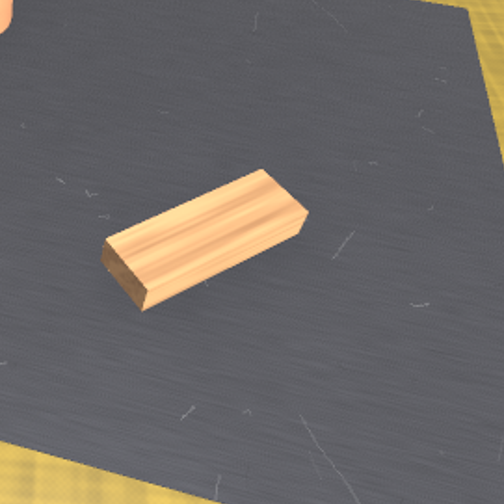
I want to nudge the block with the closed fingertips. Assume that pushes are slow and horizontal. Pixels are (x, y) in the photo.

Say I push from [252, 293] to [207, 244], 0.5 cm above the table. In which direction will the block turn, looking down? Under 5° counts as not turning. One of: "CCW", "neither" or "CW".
neither
